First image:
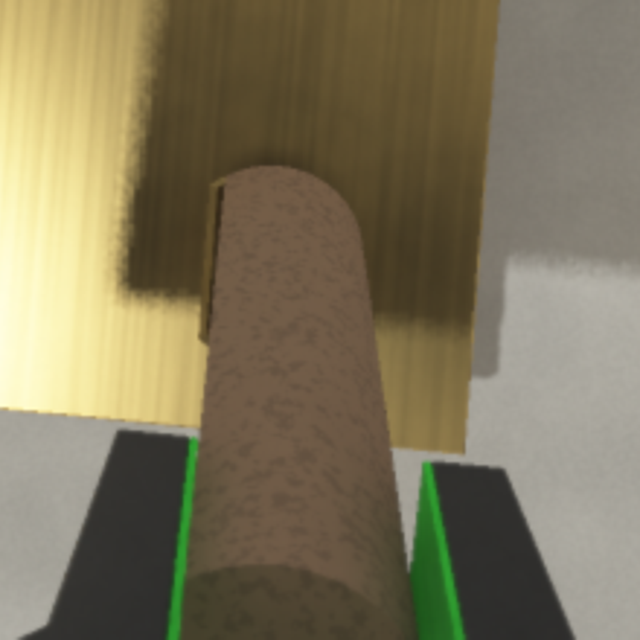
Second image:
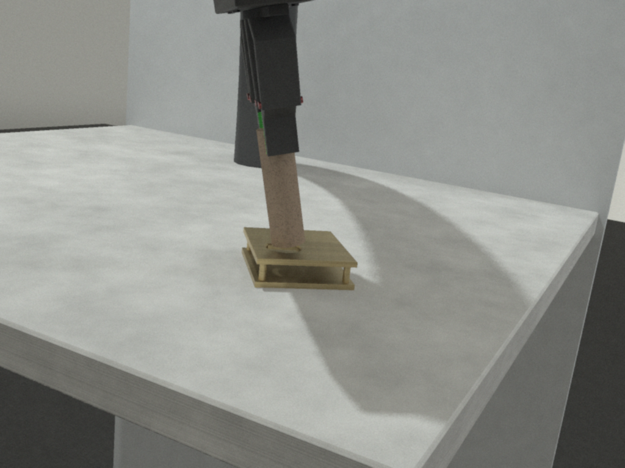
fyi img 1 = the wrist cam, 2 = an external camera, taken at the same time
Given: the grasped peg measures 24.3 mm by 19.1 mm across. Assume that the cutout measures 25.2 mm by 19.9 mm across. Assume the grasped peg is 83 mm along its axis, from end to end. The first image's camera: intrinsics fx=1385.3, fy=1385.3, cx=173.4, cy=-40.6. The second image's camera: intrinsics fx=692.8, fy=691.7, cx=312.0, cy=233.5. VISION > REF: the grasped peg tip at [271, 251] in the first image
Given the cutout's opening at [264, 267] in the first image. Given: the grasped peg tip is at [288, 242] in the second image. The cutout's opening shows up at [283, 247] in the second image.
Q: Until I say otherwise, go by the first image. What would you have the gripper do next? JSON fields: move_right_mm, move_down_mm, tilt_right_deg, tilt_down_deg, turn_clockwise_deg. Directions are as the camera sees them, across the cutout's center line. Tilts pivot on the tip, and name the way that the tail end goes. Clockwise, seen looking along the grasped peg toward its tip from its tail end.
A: {"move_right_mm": -0.9, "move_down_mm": 3.0, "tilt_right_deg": 1, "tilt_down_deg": -13, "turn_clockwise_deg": 0}
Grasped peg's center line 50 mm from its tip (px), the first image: [269, 459]
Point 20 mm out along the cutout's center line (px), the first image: [265, 301]
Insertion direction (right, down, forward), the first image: [0.06, 0.01, 1.00]
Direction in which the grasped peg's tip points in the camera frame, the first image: [0.07, -0.21, 0.98]
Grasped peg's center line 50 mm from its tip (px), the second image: [279, 175]
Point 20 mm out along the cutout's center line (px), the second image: [286, 220]
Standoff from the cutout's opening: 4.1 mm
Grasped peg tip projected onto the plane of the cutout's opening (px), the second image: [287, 247]
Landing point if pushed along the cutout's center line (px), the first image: [271, 245]

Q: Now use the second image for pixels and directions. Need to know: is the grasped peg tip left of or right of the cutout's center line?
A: Right

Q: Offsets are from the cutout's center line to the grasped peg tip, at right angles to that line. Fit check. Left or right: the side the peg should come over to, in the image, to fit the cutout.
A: Left

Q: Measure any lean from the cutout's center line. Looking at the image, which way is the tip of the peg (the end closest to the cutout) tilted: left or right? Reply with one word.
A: right
